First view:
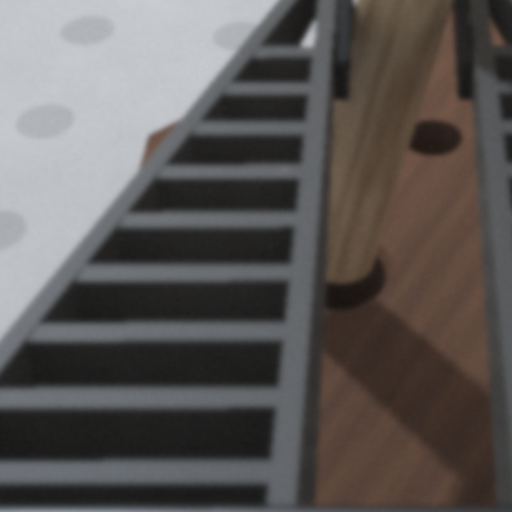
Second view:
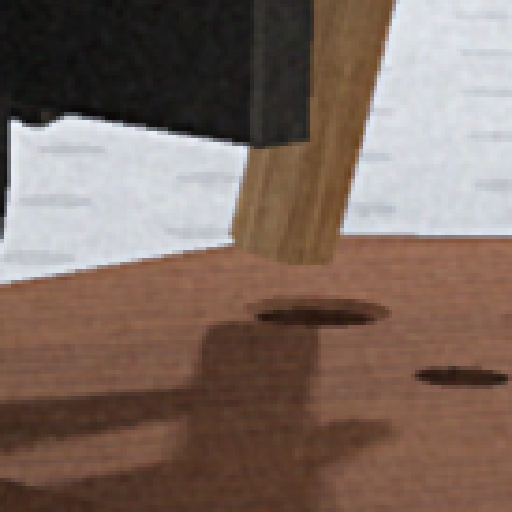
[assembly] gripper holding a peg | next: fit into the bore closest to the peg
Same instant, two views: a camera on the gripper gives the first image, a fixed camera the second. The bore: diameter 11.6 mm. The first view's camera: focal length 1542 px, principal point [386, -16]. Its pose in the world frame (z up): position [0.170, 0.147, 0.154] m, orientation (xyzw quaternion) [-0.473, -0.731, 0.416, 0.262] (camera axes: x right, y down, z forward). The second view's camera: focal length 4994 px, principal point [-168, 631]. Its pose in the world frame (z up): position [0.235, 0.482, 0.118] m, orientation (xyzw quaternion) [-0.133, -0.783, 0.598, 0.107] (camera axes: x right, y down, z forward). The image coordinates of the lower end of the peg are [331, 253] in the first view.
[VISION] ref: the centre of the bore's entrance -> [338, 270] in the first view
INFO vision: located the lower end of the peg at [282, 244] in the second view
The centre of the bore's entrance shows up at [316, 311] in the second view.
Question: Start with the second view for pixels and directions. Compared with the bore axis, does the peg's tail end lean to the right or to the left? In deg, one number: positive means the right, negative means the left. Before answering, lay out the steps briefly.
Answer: Bottom at [282, 244]
20 mm back along its center line: [332, 33]
If it were straight, that would be at [289, 20]
The difference has a component of 42.8 px to the right
At about 11.45 px/mm, that's 42.8 / 11.45 = 3.7 mm
Its tail end leans asin(3.7 / 20) = 11° that way, so its bottom points to the left
So: +11
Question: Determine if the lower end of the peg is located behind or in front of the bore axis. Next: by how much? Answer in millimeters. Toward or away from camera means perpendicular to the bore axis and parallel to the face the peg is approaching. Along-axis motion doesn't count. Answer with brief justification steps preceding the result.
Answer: The second view: bottom at [282, 244], bore at [316, 311]
The first view: bottom at [331, 253], bore at [338, 270]
Let g be the gap along the axis, d the offset away from the second view's camera, and s the offset to the right in the second view
s ≈ -3.2 mm
In the second view it looks 5.9 mm out along the axis: 0.98 g + 0.2 d = 5.9
In the first view it looks -0.7 mm across the axis (right is positive): -0.61 d + 0.79 s = -0.7
Solving: g = 6.6 mm, d = -3.0 mm
So: 3.0 mm in front
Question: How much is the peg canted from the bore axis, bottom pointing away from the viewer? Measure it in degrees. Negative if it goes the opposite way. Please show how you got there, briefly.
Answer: If it were straight, the peg would be seen about 79° from end-on
It's seen about 70° from end-on
Its tail end leans 79 - 70 = 9° toward the viewer, so its bottom points away from the viewer
So: +9
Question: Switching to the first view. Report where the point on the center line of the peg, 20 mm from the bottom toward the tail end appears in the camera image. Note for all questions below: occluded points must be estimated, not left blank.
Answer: [371, 116]
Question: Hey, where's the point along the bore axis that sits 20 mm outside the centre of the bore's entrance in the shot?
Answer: [333, 137]
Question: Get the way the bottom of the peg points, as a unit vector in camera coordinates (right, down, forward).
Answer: [-0.23, 0.83, 0.50]
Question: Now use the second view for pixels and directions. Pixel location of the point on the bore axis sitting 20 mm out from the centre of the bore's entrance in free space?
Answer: [324, 90]
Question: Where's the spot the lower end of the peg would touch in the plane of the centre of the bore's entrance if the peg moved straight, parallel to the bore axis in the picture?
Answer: [279, 317]
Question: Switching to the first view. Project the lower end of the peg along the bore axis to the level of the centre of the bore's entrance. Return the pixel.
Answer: [333, 296]
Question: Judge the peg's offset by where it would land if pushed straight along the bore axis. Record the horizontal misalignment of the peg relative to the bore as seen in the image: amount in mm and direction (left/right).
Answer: 0.7 mm left
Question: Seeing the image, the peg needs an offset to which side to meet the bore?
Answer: The right
